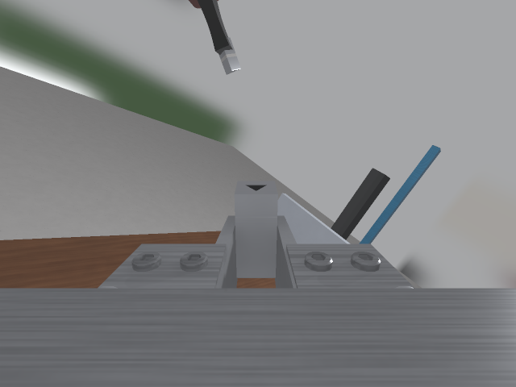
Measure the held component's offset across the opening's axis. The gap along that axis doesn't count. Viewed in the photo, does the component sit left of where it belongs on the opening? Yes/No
Yes
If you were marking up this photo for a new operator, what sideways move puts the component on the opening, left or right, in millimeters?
Right, 5.9 mm
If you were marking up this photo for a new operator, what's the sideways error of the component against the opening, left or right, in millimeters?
Left, 5.9 mm
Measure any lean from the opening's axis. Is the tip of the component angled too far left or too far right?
Too far right
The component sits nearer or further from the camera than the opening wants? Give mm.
Further, 10.5 mm.
